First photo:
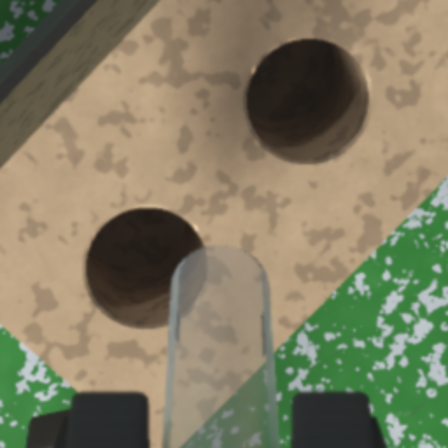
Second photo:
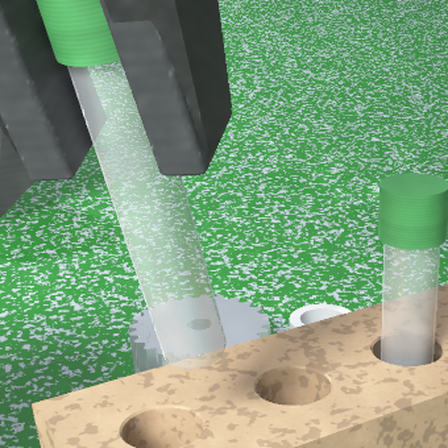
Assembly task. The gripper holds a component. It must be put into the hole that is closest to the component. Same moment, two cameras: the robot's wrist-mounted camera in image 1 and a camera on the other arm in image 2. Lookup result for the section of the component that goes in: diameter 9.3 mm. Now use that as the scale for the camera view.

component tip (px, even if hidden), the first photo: (220, 285)
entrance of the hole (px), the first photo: (147, 267)
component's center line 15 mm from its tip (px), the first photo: (220, 359)
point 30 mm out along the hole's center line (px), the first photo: (172, 361)
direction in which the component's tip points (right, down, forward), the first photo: [0.00, -0.40, 0.92]
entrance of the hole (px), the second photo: (162, 426)
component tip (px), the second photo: (196, 352)
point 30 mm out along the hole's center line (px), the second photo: (138, 237)
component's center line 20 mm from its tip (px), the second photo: (158, 228)
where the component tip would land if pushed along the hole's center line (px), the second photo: (203, 426)
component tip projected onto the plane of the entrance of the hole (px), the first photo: (206, 251)
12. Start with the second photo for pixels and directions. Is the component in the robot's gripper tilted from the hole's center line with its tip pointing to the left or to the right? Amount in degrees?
9° right
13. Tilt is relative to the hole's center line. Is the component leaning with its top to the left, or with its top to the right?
Top to the left
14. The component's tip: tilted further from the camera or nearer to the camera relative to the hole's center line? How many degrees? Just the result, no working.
6° further
